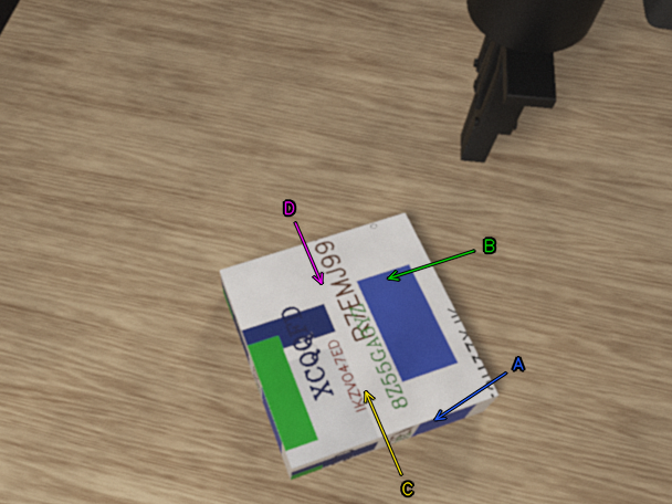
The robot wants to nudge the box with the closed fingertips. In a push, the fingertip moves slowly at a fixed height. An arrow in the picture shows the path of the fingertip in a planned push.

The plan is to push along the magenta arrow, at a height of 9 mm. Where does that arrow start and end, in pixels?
From (295, 222) to (321, 283)

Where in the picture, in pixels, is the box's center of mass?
(350, 340)

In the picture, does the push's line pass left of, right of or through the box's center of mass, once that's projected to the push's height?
Through it

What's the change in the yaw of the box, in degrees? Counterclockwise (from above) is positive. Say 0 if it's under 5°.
0
